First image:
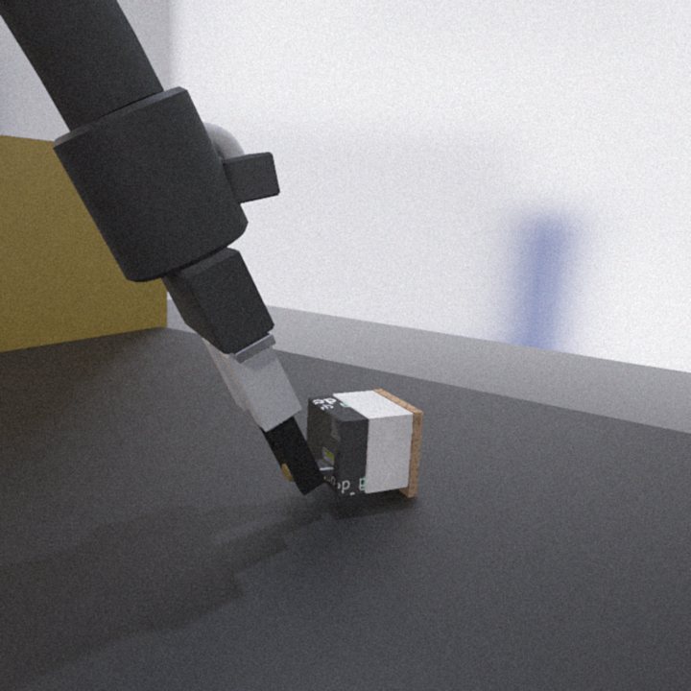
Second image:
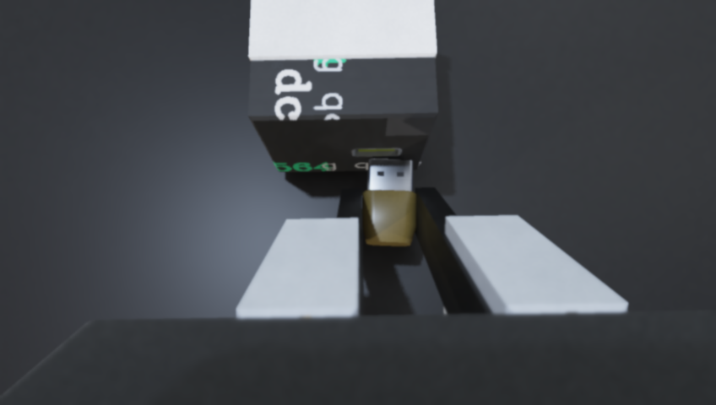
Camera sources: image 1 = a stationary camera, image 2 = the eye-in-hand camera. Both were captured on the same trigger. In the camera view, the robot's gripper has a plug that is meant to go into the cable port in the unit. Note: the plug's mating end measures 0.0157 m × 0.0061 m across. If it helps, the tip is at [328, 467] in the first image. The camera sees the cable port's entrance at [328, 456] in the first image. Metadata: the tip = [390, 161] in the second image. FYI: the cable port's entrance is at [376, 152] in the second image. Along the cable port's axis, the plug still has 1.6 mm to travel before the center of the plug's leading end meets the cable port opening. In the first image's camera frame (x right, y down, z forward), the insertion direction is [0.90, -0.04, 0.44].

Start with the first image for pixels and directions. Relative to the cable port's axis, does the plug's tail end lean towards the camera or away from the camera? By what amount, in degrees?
3° away

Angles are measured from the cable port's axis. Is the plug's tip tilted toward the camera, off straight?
Yes.

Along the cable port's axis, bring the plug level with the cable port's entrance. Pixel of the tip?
[331, 467]

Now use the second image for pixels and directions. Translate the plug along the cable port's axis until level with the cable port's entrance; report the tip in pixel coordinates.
[390, 157]

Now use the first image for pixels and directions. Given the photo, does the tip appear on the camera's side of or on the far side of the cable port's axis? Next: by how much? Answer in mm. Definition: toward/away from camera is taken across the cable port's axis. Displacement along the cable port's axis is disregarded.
2.3 mm to the camera's side

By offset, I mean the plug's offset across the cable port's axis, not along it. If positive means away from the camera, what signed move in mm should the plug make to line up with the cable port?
+2.3 mm

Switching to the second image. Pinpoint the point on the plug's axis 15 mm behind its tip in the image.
[389, 202]

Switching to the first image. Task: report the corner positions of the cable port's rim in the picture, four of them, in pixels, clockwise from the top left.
[323, 447], [334, 455], [333, 465], [323, 456]

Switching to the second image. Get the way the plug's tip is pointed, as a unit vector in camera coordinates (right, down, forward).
[0.04, -0.97, 0.25]

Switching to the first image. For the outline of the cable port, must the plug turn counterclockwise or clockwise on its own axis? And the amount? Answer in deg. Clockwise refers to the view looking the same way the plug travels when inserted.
0°

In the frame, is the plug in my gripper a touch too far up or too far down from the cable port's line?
down

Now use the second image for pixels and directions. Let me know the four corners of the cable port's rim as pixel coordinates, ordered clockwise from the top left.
[352, 149], [401, 148], [399, 155], [353, 156]

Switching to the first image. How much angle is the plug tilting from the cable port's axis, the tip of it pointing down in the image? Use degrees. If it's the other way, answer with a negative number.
1

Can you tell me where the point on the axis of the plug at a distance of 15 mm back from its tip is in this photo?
[306, 469]

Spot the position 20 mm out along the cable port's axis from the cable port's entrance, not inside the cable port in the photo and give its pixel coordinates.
[299, 460]

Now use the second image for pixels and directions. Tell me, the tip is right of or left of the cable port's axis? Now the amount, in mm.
4.7 mm right

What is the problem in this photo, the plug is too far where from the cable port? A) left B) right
B
